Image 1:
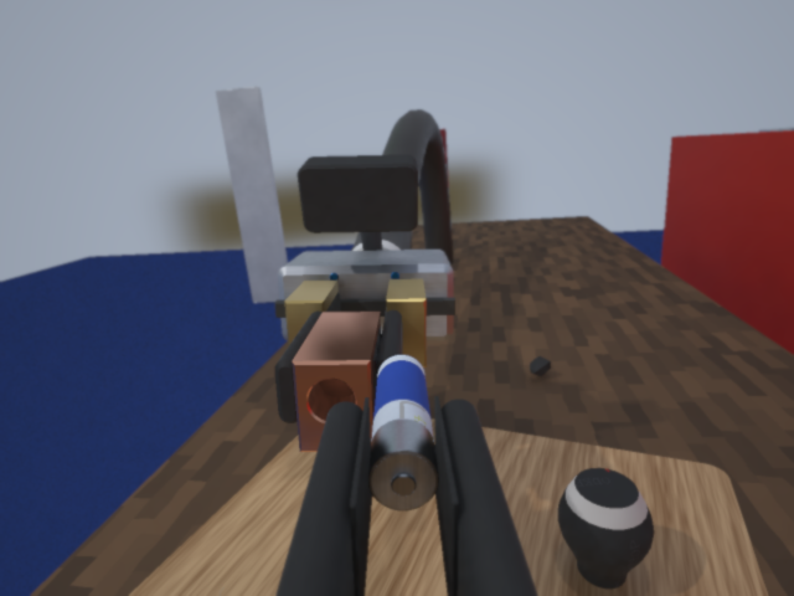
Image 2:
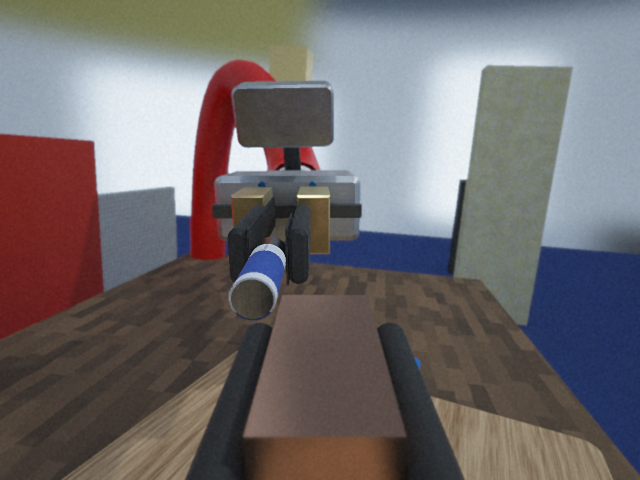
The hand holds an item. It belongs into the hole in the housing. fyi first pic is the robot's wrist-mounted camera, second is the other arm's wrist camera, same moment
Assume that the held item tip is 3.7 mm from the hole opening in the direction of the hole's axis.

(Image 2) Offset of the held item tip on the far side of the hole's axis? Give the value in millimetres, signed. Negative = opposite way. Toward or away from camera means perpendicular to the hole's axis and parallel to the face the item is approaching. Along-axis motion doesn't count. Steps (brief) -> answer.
Image 2: tip at (252, 299), hole at (326, 335)
Image 1: tip at (401, 376), hole at (331, 401)
Let g be the gap along the axis, d the offset away from image 2's camera, and s the offset to the right in image 2
s ≈ -24.0 mm
In image 2 it looks 10.7 mm out along the axis: 0.49 g - 0.85 d - 0.18 s = 10.7
In image 1 it looks -13.2 mm out along the axis: 0.48 g + 0.75 d + 0.46 s = -13.2
Solving: g = 3.8 mm, d = -5.3 mm
Answer: -5.3
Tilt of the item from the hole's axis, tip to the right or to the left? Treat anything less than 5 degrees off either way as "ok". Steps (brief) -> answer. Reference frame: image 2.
Tip at (252, 299)
50 mm back along its center line: (271, 252)
If it were straight, that would be at (274, 251)
The difference has a component of 2.4 px to the left
At about 2.33 px/mm, that's 2.4 / 2.33 = 1.0 mm
Its tail end leans asin(1.0 / 50) = 1° that way, so its tip points to the right
Answer: ok
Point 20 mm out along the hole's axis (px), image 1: (320, 435)
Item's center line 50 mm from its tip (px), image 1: (403, 482)
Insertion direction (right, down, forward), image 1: [0.01, -0.24, 0.97]
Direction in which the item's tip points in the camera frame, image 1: [-0.01, -0.25, 0.97]
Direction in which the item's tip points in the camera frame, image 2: [0.02, 0.24, -0.97]
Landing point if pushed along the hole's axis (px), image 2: (249, 304)
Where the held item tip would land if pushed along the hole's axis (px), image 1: (401, 371)
